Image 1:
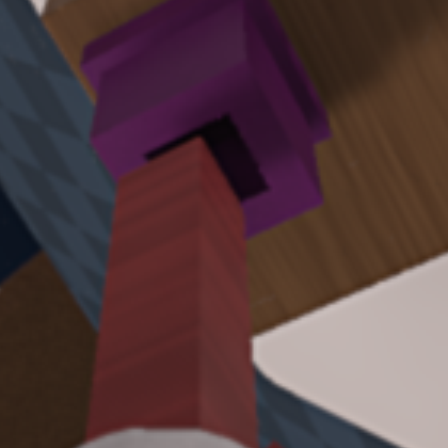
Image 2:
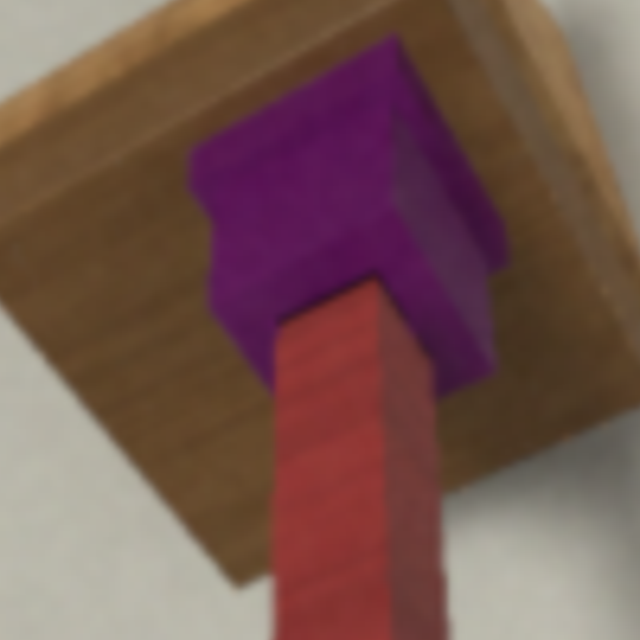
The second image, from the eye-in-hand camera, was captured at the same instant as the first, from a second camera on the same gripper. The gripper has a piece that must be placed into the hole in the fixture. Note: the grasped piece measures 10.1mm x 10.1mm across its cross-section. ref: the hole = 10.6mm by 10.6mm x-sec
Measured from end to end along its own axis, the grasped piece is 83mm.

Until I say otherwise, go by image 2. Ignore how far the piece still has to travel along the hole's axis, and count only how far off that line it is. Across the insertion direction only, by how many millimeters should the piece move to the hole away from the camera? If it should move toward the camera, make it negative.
+2.9 mm

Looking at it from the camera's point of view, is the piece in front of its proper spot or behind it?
front

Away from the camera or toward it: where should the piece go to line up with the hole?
Away from it
